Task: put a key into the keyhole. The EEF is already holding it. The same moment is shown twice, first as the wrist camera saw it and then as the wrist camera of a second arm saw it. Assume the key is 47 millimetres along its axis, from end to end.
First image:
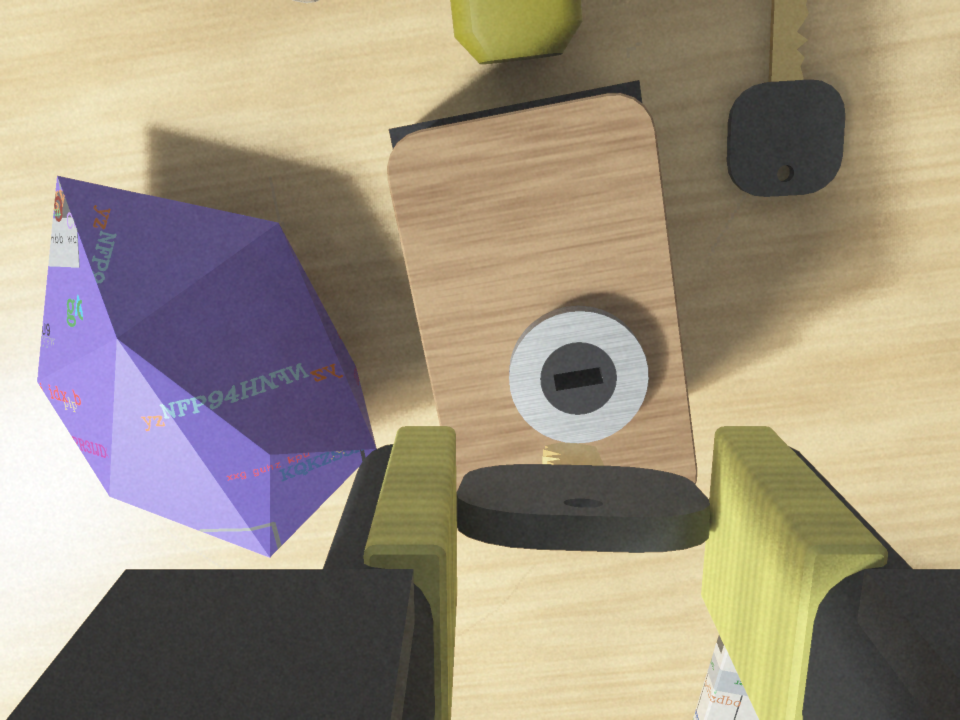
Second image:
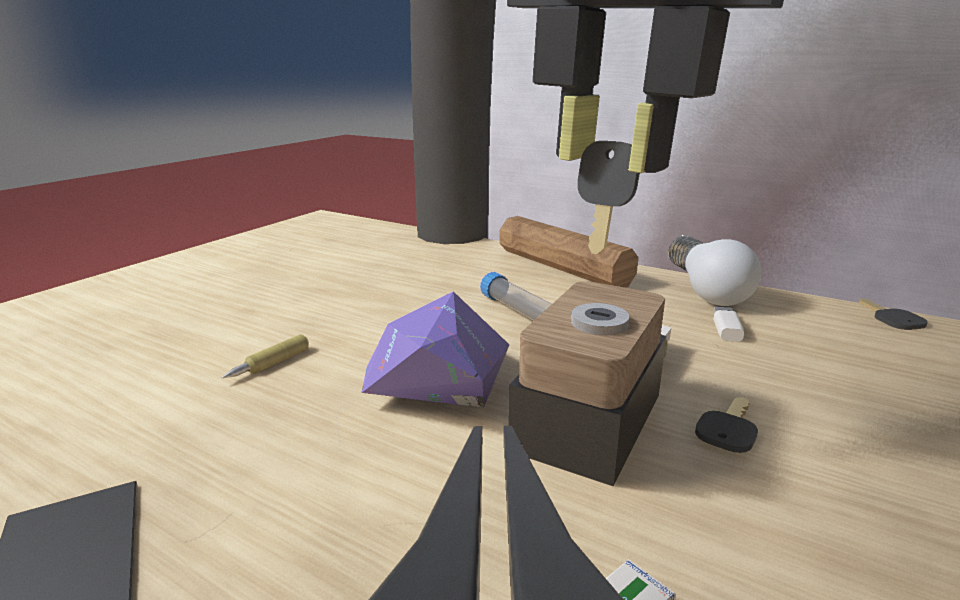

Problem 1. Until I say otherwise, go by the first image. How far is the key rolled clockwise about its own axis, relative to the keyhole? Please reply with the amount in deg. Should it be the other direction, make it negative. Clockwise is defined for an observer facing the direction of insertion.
11
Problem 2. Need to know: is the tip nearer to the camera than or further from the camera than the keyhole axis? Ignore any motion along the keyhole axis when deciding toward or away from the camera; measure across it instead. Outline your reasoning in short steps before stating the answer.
The first image: tip at x=567, y=450, keyhole at x=578, y=378
The second image: tip at x=595, y=253, keyhole at x=600, y=314
Let g be the gap along the axis, d the offset away from the first image's camera, and s the offset to the right in the first image
s ≈ -3.9 mm
In the first image it looks 10.3 mm out along the axis: 0.31 g + 0.95 d + 0.04 s = 10.3
In the second image it looks 25.9 mm out along the axis: 0.91 g - 0.39 d - 0.11 s = 25.9
Solving: g = 28.7 mm, d = 1.6 mm
Answer: further
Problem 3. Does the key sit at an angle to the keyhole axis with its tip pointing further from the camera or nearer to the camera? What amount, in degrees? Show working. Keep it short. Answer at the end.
Tip at x=567, y=450
30 mm back along its center line: x=577, y=493
If it were straight, that would be at x=581, y=550
The difference has a component of 53.2 px nearer to the camera
At about 7.76 px/mm, that's 53.2 / 7.76 = 6.9 mm
Its rear end leans asin(6.9 / 30) = 13° that way, so its tip points further from the camera
Answer: further, 13°
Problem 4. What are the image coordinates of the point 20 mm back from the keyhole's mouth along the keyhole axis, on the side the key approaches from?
x=587, y=417
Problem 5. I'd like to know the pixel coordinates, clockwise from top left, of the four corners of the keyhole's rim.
x=553, y=374, x=601, y=366, x=603, y=383, x=556, y=390
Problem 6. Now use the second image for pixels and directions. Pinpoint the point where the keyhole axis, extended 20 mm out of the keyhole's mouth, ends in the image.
x=603, y=272
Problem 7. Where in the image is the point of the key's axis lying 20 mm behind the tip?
x=602, y=207
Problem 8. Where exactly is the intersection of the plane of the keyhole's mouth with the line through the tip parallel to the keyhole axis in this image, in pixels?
x=590, y=313
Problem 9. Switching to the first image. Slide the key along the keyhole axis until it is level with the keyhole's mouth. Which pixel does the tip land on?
x=558, y=390
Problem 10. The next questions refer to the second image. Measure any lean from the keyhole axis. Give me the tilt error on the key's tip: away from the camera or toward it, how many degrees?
Toward the camera, 12°
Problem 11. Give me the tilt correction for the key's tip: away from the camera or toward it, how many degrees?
Away from the camera, 12°
